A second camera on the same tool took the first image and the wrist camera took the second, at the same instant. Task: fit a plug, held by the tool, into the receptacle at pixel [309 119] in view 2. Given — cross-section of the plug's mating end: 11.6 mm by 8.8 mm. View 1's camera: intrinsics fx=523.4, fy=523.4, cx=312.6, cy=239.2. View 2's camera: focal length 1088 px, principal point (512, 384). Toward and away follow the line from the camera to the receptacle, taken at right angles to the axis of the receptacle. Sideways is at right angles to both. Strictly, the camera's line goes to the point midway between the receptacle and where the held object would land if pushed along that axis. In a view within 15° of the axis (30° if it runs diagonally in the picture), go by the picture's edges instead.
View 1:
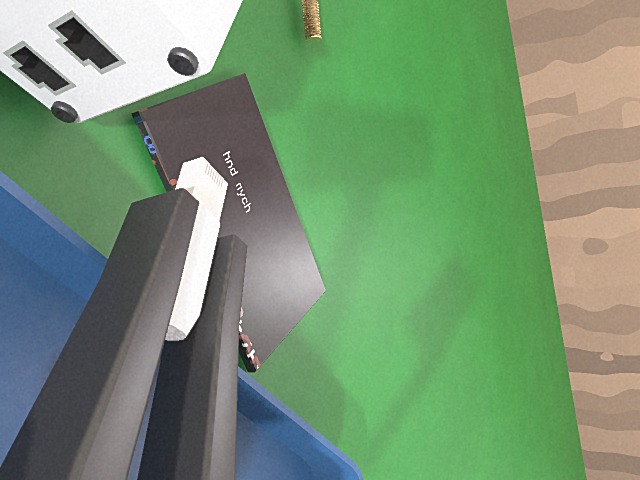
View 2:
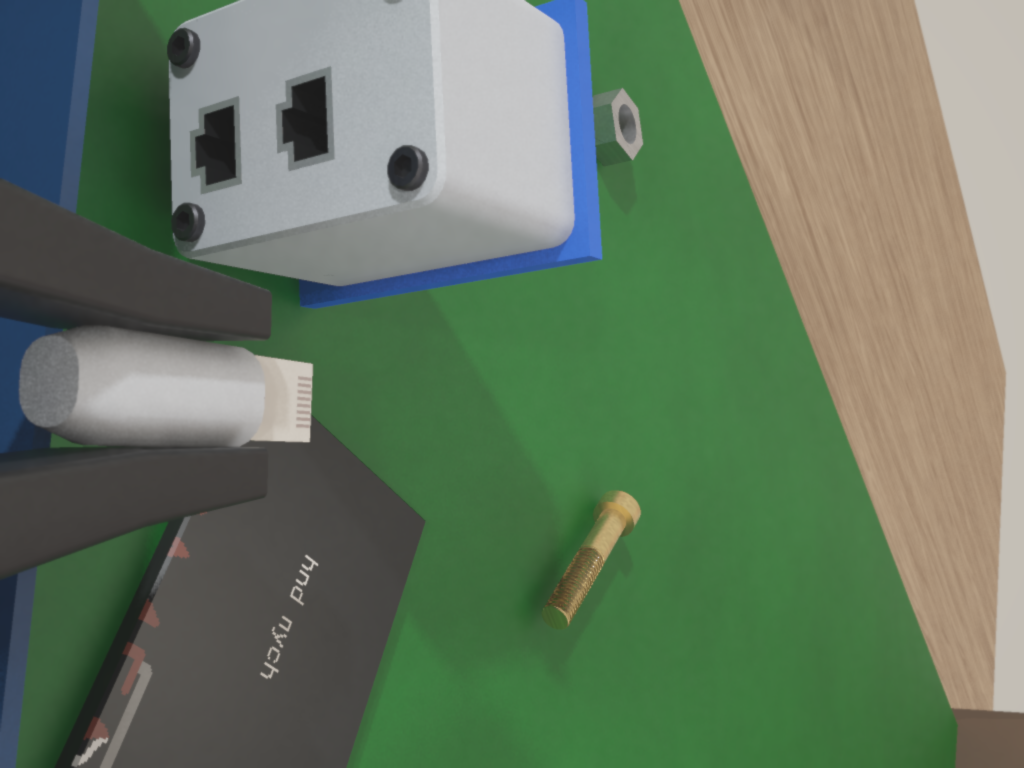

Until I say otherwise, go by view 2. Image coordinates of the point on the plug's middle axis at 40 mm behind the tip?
(97, 385)
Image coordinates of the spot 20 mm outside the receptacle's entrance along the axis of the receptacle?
(209, 82)
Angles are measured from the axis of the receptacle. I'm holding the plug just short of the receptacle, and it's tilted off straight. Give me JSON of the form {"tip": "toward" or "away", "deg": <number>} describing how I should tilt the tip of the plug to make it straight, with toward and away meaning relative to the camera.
{"tip": "toward", "deg": 9}
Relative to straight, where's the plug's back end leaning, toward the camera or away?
It's leaning toward the camera.
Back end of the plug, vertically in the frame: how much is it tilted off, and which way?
3°, up
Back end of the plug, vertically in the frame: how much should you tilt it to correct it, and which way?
3°, down
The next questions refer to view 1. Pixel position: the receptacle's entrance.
(87, 44)
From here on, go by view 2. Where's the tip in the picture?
(293, 402)
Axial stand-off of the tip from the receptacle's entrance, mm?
2 mm
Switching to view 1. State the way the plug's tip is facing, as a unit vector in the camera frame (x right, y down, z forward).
[0.08, -0.82, 0.56]
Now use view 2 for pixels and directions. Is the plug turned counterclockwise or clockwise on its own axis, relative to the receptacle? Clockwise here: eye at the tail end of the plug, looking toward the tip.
clockwise
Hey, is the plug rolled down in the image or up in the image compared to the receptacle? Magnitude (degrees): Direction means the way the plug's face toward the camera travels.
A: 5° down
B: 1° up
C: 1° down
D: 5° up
A
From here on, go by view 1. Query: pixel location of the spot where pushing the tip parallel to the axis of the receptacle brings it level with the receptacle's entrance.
(207, 168)
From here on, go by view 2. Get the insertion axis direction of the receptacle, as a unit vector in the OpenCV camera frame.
[0.53, 0.05, 0.85]
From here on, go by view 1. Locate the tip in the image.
(206, 172)
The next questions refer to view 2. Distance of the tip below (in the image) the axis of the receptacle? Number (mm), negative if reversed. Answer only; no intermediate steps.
42
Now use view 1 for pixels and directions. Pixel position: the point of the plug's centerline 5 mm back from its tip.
(202, 186)
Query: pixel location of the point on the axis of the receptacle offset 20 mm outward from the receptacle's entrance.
(45, 112)
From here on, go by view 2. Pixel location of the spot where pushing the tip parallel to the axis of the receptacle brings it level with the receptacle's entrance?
(300, 403)
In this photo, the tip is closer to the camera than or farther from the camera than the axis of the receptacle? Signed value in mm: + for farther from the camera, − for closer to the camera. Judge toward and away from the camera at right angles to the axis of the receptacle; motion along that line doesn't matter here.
-9
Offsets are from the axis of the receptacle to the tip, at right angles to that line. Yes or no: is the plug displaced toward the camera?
Yes
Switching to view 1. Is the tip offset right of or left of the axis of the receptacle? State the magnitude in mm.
right, 37 mm
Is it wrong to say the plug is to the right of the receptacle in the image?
No
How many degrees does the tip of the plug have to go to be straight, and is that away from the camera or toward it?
9°, toward the camera
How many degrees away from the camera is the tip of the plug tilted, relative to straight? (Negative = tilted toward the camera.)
9°
